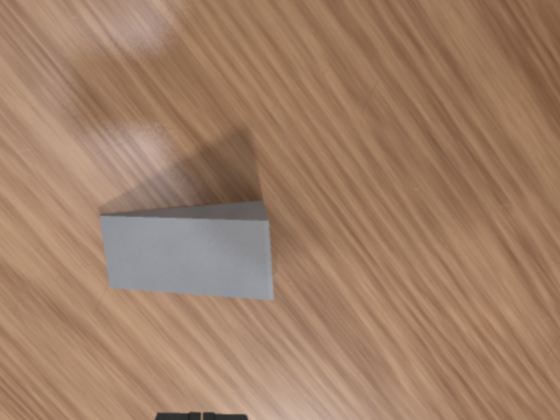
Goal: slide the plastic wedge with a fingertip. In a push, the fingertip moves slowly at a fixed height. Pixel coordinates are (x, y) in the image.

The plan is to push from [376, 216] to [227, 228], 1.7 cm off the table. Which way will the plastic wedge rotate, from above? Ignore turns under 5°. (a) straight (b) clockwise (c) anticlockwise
c

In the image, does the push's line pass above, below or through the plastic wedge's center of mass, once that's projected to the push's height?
Above it

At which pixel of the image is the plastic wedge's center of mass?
[207, 249]
